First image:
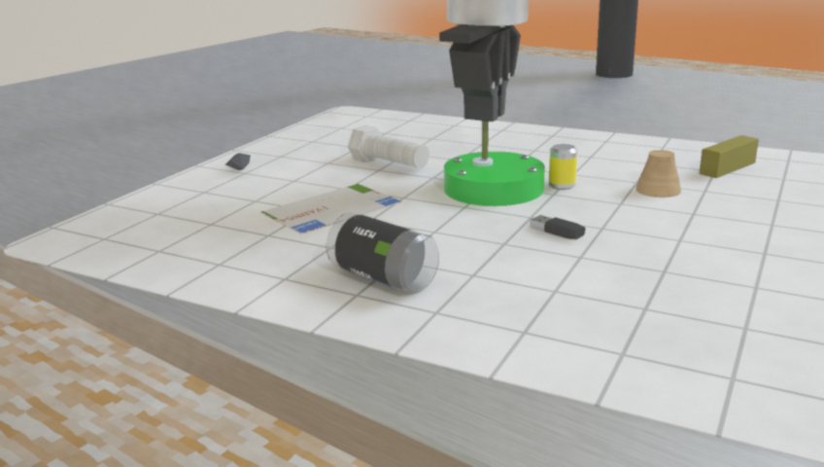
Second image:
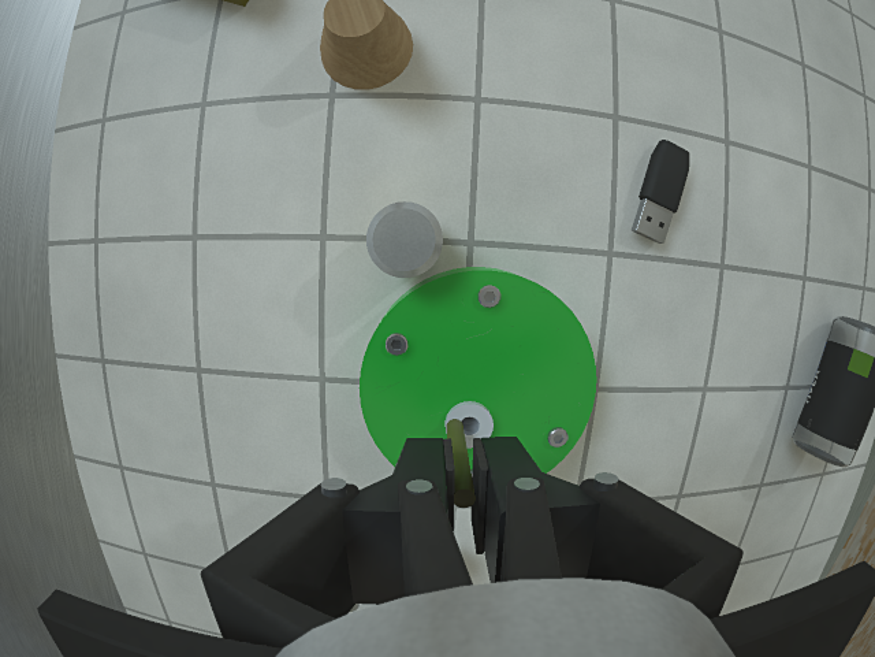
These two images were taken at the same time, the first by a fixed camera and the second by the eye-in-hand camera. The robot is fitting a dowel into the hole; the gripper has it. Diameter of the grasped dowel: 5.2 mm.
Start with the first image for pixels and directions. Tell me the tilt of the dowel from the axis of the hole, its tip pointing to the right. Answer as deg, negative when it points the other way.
0

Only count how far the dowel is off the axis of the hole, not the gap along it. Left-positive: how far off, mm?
-1.7 mm

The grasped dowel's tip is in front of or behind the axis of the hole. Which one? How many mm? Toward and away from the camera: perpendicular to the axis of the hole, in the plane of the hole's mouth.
Behind, 4.2 mm

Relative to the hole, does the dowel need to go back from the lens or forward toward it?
Forward toward the lens, 4.2 mm.
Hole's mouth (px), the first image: [482, 160]
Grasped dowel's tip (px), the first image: [484, 158]
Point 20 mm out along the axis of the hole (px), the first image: [482, 134]
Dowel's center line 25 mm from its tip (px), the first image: [485, 125]
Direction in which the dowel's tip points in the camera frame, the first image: [0.03, 0.92, 0.39]
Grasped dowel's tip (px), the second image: [454, 426]
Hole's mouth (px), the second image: [469, 426]
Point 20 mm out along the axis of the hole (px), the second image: [475, 455]
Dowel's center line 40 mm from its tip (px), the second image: [463, 494]
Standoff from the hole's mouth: 0.2 mm
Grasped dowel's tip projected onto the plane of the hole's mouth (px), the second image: [454, 426]
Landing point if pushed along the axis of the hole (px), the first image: [484, 158]
